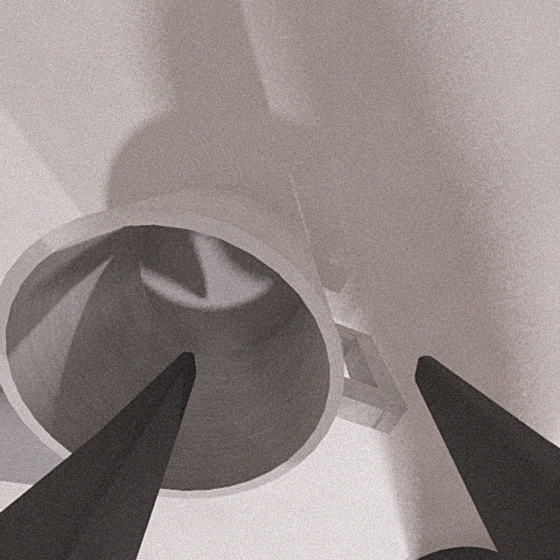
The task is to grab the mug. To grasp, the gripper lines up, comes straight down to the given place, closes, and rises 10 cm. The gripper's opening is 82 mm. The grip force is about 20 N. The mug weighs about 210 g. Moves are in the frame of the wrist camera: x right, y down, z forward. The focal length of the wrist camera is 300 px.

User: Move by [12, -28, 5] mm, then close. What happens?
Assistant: It's held firmly, and lifts cleanly.
